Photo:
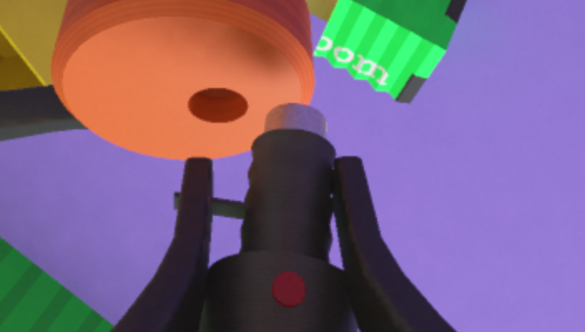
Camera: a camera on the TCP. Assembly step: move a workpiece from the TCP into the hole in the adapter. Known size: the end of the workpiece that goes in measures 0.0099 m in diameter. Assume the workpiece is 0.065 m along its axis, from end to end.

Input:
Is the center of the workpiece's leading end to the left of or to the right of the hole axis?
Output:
Right

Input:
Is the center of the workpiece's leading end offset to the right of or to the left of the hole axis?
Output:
Right

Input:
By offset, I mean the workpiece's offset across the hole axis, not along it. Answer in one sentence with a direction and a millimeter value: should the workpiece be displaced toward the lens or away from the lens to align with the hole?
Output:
It should be displaced 8 mm away from the lens.

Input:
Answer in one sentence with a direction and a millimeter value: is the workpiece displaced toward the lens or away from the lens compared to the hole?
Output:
It is displaced 8 mm toward the lens.

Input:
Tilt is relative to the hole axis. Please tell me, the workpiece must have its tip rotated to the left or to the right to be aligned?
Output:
To the left.

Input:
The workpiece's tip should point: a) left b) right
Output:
a

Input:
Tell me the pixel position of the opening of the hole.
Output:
(217, 105)

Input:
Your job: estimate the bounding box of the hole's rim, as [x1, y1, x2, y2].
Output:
[187, 87, 248, 123]

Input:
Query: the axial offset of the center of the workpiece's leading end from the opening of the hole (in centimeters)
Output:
0.8 cm

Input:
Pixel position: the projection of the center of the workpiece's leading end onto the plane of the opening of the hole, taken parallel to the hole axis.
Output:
(294, 79)

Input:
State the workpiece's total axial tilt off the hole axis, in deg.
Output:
6°
